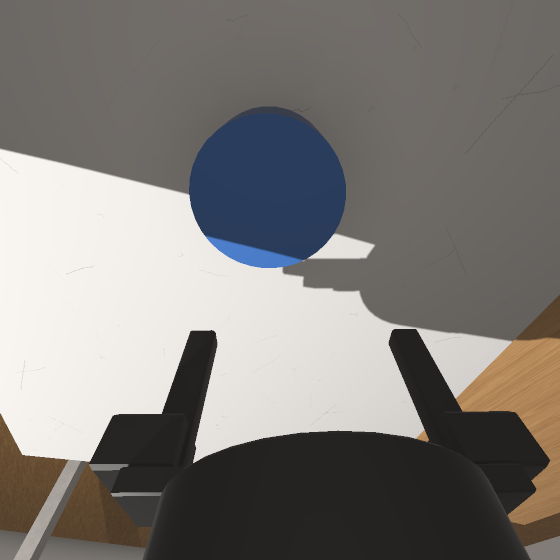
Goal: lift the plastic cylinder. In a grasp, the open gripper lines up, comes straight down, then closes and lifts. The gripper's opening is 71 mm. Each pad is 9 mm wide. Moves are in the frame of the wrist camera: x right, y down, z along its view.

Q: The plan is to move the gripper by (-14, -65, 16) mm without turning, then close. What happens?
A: It's held firmly, and lifts cleanly.
